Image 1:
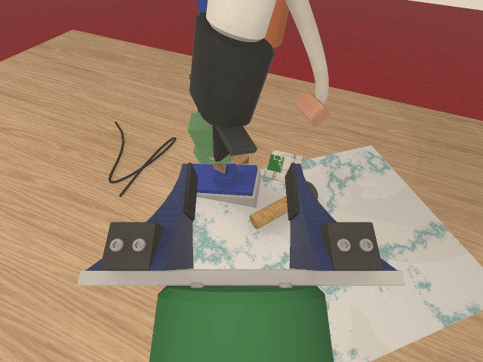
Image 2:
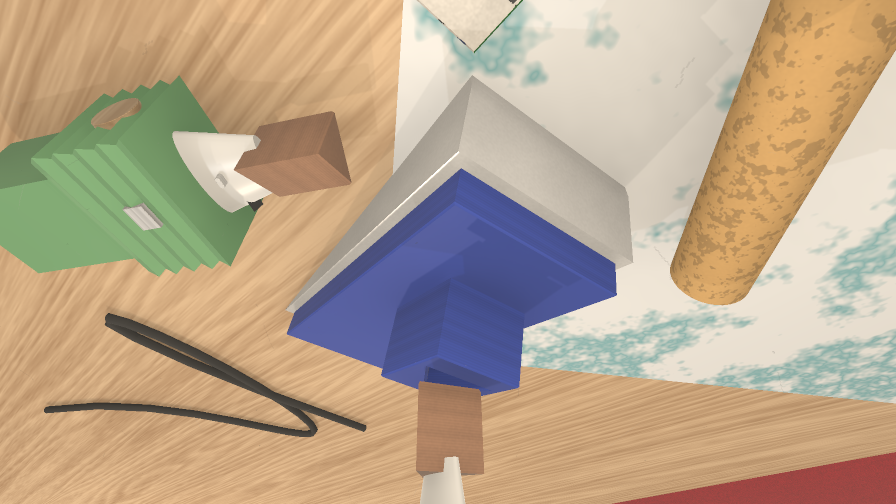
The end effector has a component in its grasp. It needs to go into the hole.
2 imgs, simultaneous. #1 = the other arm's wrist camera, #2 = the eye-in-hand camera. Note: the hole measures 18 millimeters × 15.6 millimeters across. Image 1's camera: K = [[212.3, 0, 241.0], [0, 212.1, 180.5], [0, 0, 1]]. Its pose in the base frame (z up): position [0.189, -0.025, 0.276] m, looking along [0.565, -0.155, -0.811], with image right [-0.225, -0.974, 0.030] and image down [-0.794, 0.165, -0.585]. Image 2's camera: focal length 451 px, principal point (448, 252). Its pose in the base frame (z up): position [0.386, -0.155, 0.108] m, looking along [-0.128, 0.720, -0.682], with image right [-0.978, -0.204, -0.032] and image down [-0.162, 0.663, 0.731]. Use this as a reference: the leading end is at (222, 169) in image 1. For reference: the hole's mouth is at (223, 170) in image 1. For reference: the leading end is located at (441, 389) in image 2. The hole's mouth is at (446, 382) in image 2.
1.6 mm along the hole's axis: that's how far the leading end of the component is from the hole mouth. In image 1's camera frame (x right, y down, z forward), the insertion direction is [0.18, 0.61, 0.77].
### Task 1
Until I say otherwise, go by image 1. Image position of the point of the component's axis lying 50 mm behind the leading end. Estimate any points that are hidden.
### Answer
(212, 145)

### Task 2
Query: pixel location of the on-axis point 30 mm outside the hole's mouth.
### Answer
(217, 154)

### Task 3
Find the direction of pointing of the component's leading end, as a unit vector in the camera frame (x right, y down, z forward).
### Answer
[0.14, 0.48, 0.87]

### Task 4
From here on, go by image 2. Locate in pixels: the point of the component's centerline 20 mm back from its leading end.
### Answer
(441, 475)

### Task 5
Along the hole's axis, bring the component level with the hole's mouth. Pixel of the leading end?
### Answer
(442, 383)

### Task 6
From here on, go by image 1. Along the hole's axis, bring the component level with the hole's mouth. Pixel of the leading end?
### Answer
(222, 170)

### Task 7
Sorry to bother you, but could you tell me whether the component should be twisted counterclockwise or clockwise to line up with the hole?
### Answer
Clockwise

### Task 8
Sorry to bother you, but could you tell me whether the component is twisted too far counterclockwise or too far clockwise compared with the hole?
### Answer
Counterclockwise

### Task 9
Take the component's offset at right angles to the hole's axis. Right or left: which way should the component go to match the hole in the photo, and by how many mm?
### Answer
Right, 2 mm

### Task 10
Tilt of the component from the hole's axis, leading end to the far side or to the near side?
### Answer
far side

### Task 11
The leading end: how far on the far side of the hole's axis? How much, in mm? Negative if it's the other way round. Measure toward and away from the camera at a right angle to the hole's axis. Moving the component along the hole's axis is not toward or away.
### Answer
1

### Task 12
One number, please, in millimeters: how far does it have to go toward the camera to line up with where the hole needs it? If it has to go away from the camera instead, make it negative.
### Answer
+1 mm
